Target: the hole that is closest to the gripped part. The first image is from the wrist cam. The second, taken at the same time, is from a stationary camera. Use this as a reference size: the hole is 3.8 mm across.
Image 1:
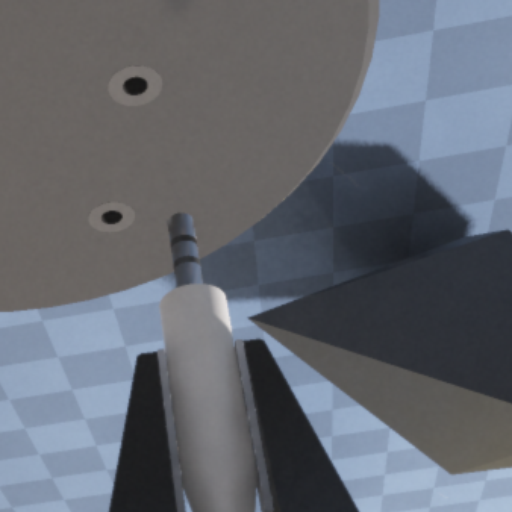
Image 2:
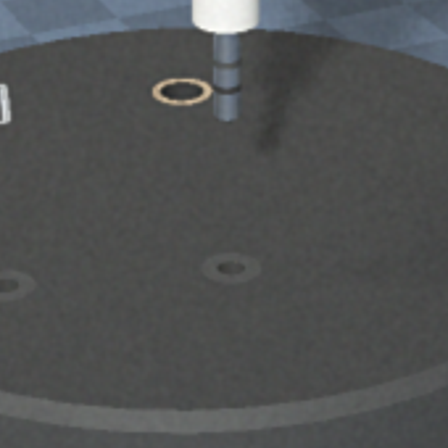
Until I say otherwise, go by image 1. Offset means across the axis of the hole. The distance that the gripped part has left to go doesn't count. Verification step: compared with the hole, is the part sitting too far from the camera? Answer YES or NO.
YES

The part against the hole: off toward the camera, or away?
away

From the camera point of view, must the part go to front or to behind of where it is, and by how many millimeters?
To front, 2 mm

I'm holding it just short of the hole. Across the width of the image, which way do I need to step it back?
To the left.
